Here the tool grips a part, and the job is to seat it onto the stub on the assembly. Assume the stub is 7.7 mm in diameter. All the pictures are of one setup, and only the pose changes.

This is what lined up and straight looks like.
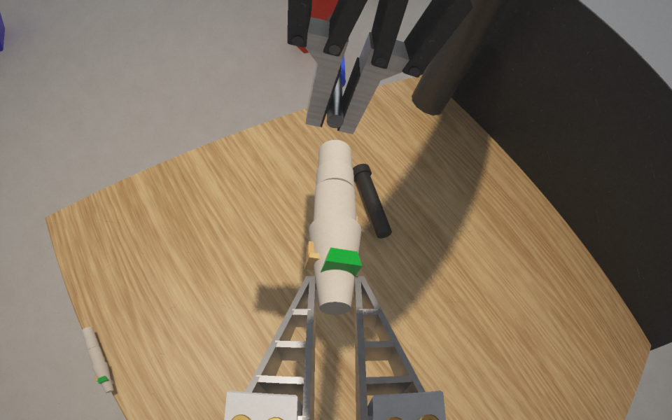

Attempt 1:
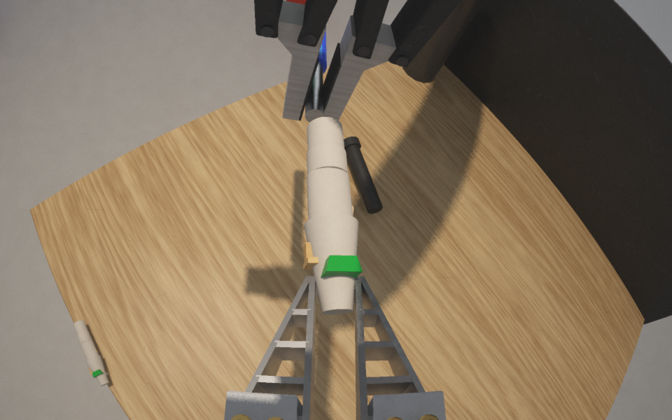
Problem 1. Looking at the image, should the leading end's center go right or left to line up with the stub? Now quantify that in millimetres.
Left, 4.1 mm

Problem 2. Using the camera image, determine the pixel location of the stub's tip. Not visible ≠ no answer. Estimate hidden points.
(314, 116)

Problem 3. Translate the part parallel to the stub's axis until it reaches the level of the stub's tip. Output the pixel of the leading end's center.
(324, 108)

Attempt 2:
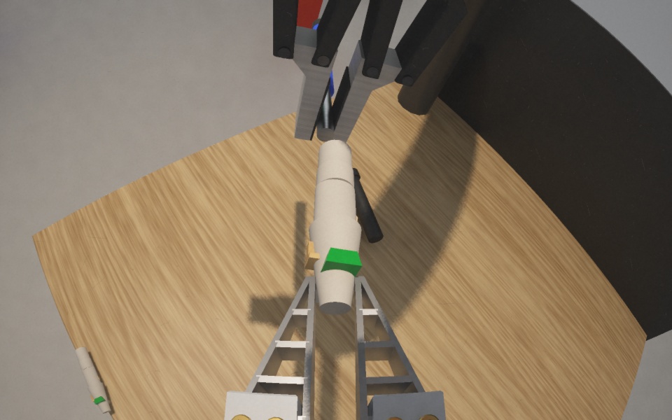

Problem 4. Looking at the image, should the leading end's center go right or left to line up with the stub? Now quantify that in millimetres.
Left, 3.5 mm

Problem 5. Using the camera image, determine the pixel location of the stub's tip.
(325, 135)

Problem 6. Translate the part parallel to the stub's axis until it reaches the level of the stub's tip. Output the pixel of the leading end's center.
(333, 134)
